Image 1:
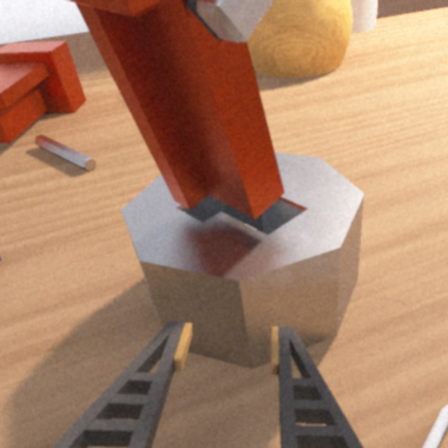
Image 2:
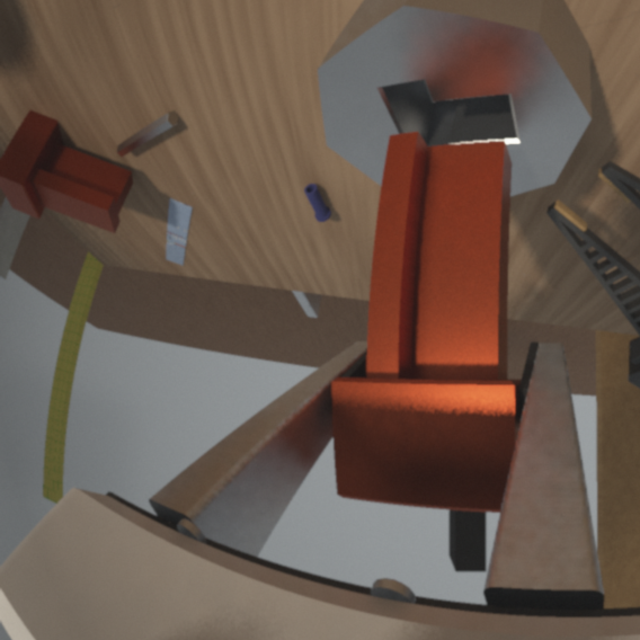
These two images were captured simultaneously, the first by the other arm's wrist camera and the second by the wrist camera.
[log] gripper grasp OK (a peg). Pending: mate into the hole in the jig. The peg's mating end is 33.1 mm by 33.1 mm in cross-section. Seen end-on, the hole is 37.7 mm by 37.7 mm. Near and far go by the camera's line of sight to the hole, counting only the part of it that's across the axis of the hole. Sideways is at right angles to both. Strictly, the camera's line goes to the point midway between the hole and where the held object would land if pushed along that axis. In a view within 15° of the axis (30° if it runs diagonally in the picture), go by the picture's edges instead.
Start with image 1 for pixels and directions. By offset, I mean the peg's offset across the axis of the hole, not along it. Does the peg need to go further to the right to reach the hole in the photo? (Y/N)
Y

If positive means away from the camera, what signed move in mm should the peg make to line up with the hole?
+4.5 mm

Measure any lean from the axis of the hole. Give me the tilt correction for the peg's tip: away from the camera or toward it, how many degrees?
Toward the camera, 9°

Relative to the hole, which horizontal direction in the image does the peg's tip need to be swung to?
Left
